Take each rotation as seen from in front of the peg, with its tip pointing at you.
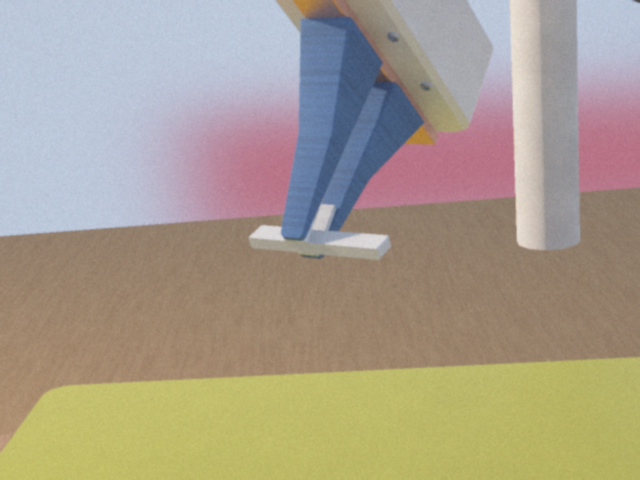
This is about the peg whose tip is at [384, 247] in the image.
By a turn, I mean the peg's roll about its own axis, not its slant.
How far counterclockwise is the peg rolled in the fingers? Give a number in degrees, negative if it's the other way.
-31
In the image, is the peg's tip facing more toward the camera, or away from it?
toward
